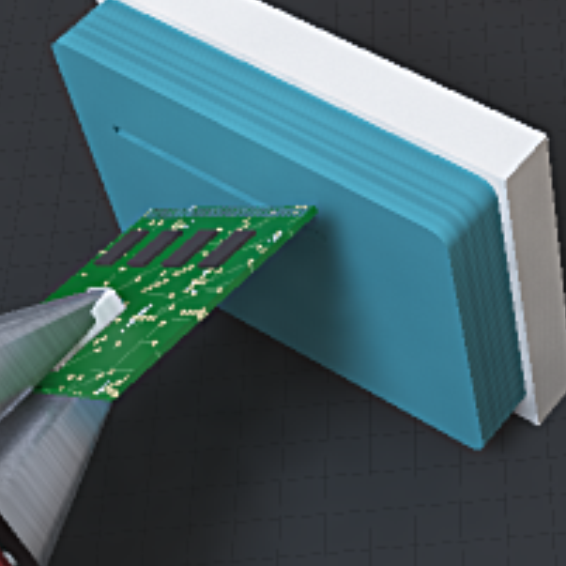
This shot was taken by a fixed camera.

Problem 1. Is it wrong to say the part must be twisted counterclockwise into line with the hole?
Yes
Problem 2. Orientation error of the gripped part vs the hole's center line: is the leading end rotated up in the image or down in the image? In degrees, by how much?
Down, 2.5 deg
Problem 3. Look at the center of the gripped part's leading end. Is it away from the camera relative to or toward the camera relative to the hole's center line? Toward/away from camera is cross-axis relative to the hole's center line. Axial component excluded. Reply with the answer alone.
Toward
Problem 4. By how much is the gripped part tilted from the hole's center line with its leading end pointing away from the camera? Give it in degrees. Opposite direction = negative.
3.2
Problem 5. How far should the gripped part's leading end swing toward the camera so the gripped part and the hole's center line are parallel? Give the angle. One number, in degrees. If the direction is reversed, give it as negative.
3.2
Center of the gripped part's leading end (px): [231, 209]
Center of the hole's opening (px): [217, 182]
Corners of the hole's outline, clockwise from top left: [113, 125], [325, 235], [327, 243], [116, 133]
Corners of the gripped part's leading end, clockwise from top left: [155, 207], [312, 205], [315, 211], [158, 213]
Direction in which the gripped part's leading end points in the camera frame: [0.57, -0.62, 0.54]
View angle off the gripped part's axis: 62.8 deg
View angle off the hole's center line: 65.7 deg
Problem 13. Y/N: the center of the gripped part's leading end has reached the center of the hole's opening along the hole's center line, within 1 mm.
No
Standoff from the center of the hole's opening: 5.9 mm
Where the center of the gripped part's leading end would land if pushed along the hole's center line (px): [248, 192]
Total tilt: 4.1 deg
